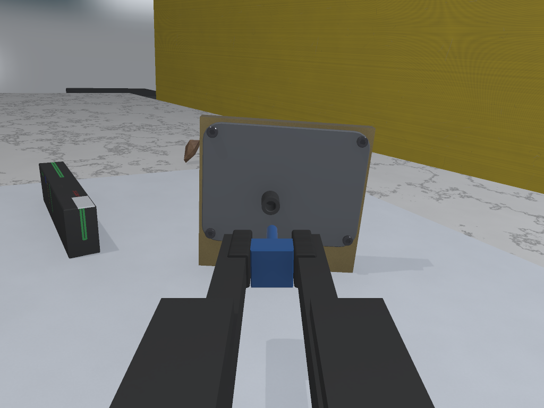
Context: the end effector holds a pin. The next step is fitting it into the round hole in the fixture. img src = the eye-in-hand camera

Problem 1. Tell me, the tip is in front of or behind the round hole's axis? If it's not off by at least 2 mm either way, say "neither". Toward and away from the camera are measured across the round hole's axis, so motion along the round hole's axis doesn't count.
neither

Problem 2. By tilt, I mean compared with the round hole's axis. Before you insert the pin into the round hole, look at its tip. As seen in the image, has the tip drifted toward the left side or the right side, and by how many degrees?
The right side, 2 degrees

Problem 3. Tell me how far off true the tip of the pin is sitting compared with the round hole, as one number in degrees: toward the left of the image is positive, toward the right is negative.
-2°
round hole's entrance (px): [270, 206]
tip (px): [271, 229]
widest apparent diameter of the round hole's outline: 10 px
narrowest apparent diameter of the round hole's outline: 10 px
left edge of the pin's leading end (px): [266, 230]
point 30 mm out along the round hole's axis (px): [272, 227]
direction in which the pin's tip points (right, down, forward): [0.00, -0.33, 0.94]
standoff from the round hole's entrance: 33 mm
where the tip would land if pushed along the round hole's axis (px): [270, 206]
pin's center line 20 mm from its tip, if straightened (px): [273, 248]
